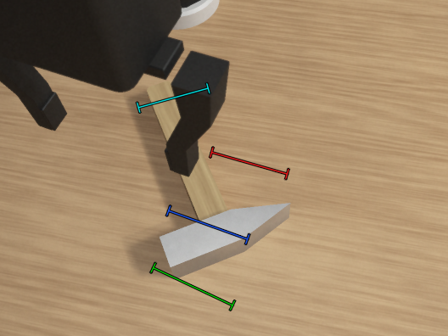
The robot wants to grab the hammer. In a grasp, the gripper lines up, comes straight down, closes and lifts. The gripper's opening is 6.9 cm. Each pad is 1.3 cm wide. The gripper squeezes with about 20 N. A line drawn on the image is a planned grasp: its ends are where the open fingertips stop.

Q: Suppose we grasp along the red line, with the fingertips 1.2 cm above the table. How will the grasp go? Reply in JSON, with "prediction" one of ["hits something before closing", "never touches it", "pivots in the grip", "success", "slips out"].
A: {"prediction": "hits something before closing"}
